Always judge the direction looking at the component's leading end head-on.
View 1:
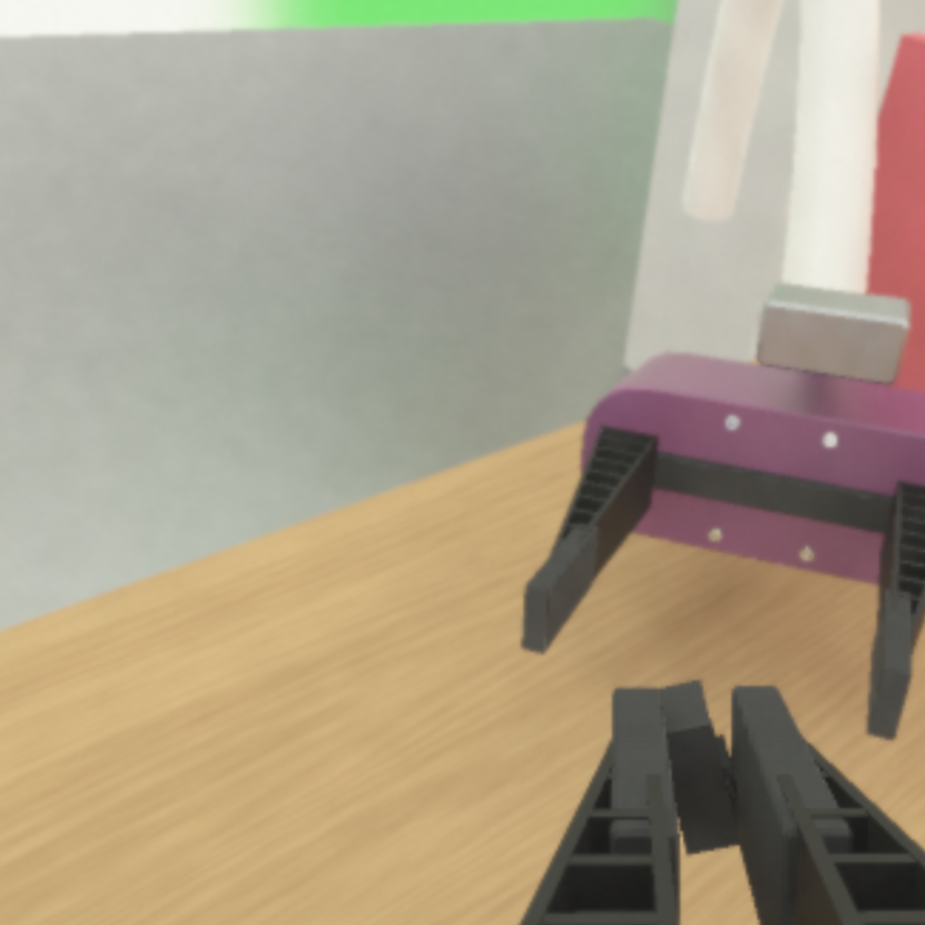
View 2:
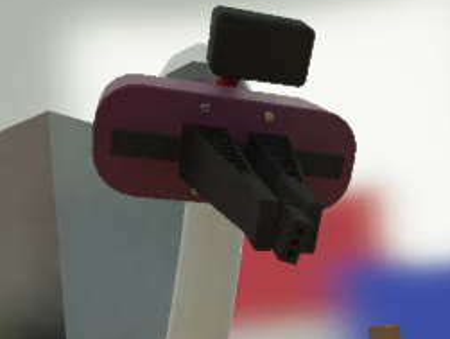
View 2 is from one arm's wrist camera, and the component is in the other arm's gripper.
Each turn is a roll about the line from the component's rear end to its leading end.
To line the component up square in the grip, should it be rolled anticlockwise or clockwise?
Anticlockwise
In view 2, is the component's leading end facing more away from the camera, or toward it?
Toward
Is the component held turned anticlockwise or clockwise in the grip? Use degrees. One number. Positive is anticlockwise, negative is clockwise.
-13
